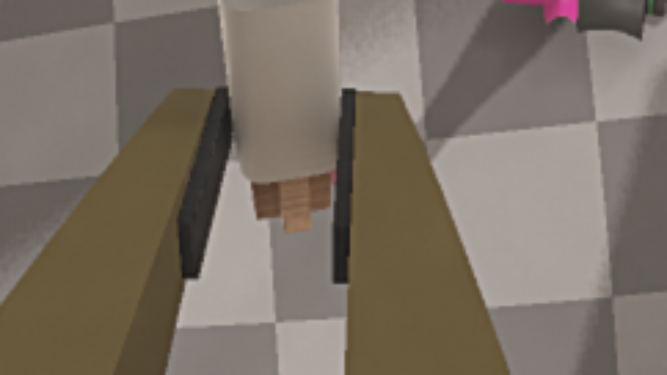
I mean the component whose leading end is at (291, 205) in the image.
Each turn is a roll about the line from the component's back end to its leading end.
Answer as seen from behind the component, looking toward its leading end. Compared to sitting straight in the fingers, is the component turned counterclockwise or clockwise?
counterclockwise
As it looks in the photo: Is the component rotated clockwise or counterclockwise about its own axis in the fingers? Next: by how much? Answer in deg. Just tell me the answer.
13.7 deg counterclockwise
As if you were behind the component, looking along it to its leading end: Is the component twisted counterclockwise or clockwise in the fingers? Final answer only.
counterclockwise
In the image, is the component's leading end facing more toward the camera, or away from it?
away
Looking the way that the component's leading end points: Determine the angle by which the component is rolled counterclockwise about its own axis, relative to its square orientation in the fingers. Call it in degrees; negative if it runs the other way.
13.7
